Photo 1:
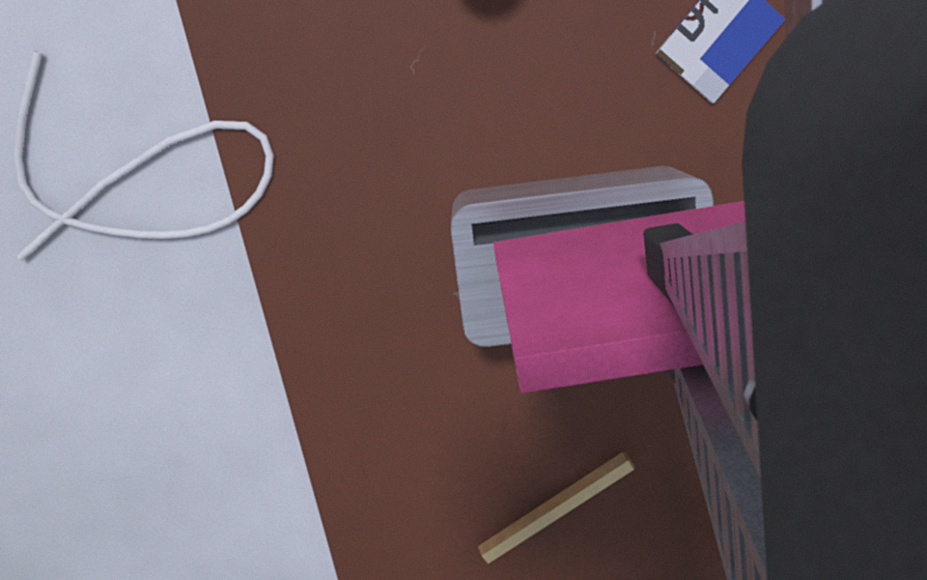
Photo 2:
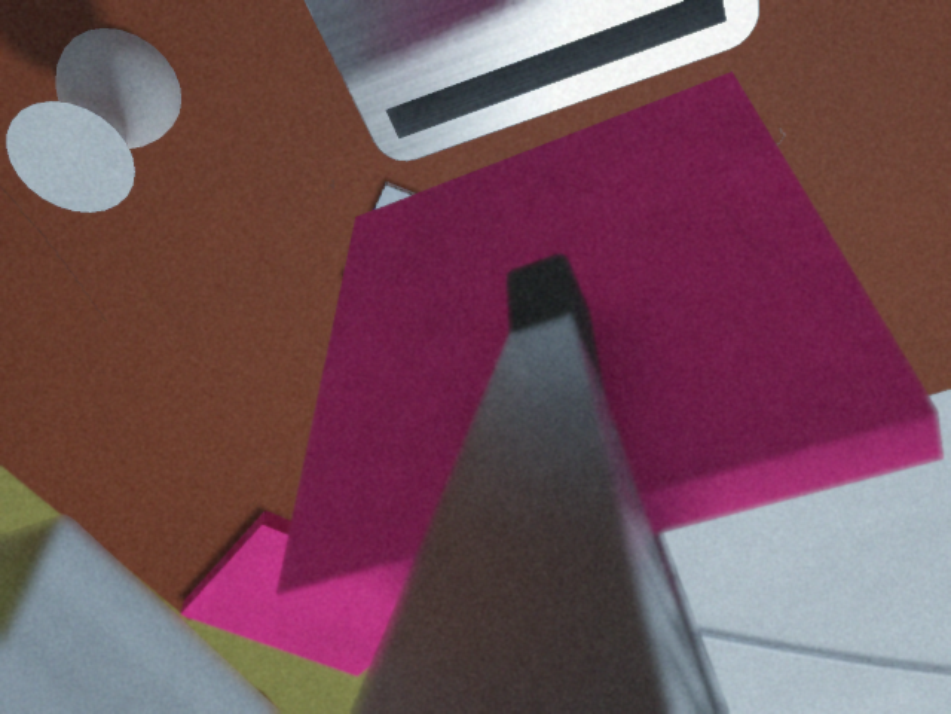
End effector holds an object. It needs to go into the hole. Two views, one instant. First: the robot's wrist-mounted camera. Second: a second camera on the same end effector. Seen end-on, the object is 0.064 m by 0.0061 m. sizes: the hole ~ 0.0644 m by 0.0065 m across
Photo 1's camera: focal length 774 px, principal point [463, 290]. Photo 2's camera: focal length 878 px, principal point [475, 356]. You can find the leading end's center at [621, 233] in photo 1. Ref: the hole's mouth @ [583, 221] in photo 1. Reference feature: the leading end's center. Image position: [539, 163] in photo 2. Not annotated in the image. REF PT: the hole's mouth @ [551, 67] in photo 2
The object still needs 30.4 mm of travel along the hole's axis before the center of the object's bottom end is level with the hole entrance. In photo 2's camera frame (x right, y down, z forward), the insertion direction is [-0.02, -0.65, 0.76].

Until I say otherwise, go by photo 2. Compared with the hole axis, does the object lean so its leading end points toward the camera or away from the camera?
away

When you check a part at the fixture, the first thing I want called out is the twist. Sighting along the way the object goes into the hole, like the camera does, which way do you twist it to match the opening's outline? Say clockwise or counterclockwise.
clockwise

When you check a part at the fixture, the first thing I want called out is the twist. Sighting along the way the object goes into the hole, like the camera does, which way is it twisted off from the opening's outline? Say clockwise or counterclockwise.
counterclockwise

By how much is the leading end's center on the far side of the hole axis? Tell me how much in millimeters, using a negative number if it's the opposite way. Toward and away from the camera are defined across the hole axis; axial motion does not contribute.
2.5

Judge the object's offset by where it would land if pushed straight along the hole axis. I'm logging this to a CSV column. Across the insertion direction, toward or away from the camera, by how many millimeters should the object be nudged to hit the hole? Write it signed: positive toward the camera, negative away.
2.5
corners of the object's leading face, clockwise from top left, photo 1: [492, 242], [750, 199], [751, 223], [496, 265]
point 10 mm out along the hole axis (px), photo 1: [589, 227]
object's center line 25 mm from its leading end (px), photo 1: [645, 258]
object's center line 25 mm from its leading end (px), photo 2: [550, 245]
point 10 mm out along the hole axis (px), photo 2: [555, 89]
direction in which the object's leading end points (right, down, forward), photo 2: [0.00, -0.63, 0.78]
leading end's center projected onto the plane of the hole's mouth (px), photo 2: [528, 85]
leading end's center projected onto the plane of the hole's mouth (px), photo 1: [600, 212]

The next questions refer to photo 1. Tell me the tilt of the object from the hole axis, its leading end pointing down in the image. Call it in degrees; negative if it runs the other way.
-2.0

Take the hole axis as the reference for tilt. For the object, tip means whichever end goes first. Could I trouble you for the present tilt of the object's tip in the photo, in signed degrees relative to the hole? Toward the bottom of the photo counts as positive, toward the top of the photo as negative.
-2.0°
